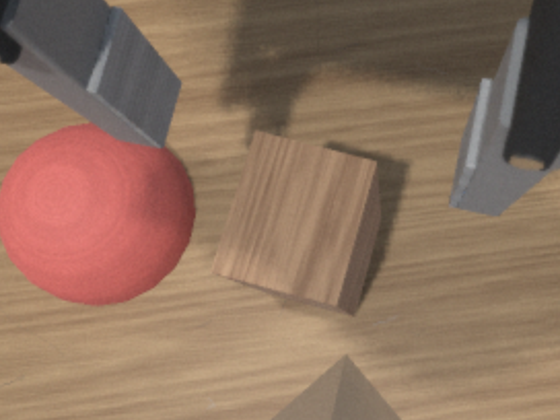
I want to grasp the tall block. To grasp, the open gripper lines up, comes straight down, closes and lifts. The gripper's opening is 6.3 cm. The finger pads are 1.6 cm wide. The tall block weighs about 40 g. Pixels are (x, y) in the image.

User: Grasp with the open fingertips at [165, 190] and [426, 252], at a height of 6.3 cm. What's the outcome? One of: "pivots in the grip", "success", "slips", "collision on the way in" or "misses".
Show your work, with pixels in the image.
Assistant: Way in: clear.
The fingers overlap it by 0.6 cm from their tips.
Width at the pads: 2.8 cm
Once gripped, the pads press on it head-on.
Weight: about 40 g
Center of mass: [313, 240], 0.0 cm horizontally from the middle of where it's gripped
The pads can hold that.
Answer: success
